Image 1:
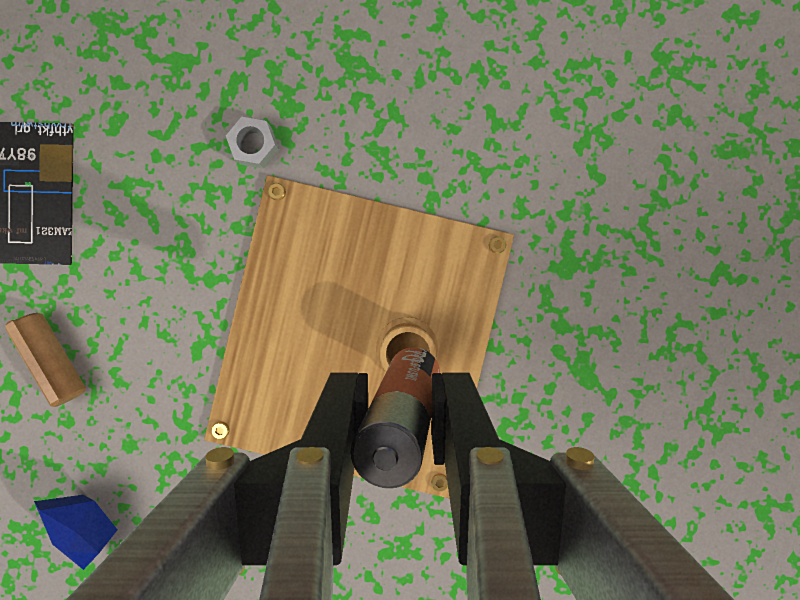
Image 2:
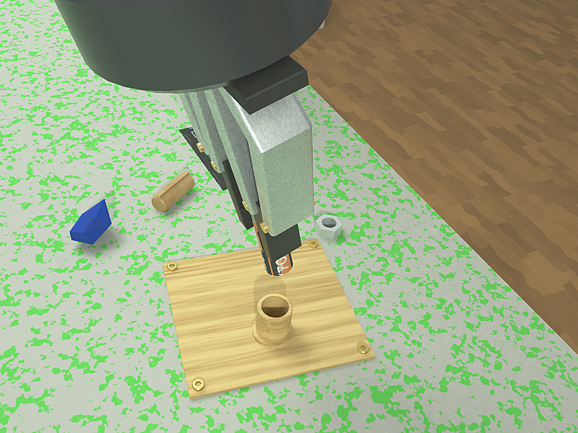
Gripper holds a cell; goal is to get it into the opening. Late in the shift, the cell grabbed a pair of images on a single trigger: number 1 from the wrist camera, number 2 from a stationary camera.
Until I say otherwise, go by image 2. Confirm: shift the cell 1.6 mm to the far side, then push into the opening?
Not yet. Tilt the cell's rear end 14° right, pivoting on its tip. Then make that move, and slide it straight in.
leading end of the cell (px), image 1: (414, 371)
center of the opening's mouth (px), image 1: (408, 354)
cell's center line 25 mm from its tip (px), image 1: (402, 405)
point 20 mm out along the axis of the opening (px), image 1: (409, 361)
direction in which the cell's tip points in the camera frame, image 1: [0.14, -0.21, 0.97]
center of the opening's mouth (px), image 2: (275, 306)
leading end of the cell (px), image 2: (279, 266)
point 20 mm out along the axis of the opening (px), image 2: (277, 282)
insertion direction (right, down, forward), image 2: [-0.08, 0.74, 0.66]
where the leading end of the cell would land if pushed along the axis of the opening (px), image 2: (274, 308)
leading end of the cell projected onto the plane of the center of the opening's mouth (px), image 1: (411, 357)
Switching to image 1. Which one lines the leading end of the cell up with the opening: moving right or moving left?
left
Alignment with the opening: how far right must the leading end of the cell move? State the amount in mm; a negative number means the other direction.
-1.2
